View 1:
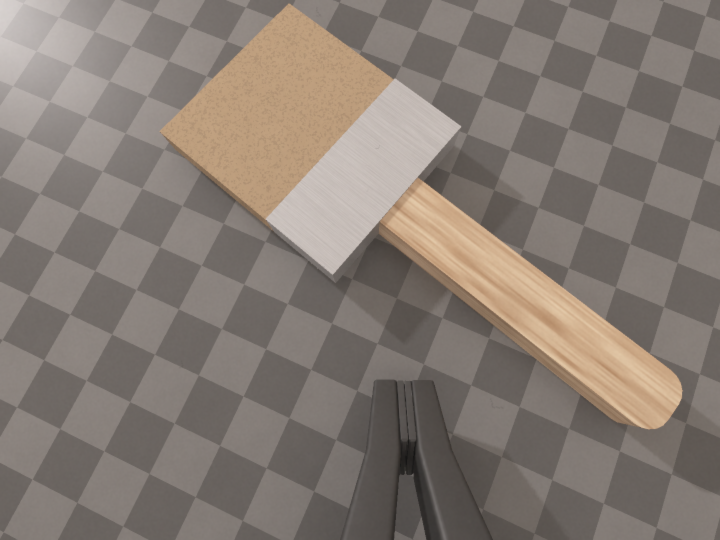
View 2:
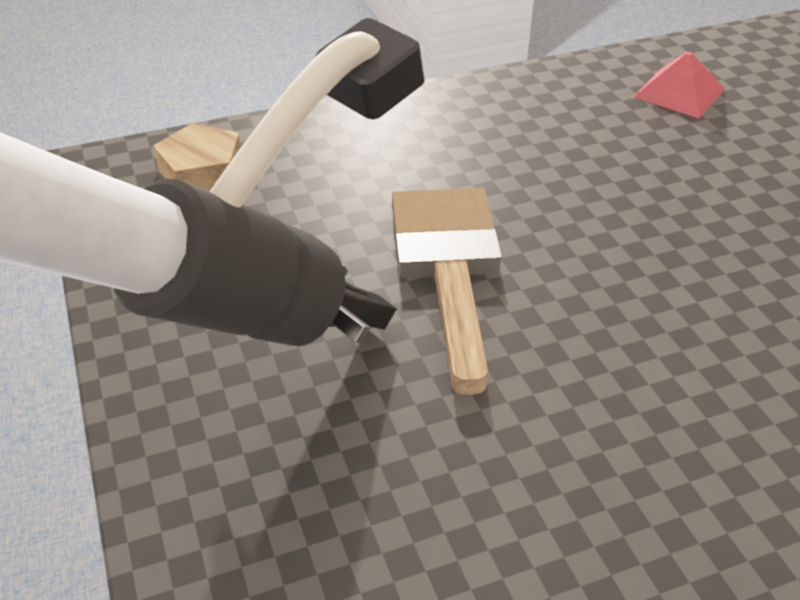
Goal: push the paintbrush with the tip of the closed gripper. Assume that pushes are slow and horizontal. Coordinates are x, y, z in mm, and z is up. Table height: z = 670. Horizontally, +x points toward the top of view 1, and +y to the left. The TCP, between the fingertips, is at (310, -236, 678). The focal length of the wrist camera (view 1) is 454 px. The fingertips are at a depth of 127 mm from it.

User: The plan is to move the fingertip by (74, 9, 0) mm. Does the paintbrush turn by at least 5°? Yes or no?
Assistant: No

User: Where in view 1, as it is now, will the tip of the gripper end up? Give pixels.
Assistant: (370, 151)

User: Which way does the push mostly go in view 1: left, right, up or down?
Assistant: up

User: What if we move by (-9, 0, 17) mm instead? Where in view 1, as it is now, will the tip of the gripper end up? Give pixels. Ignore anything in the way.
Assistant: (410, 441)

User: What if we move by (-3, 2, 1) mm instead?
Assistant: (396, 411)

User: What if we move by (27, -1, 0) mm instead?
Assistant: (404, 300)
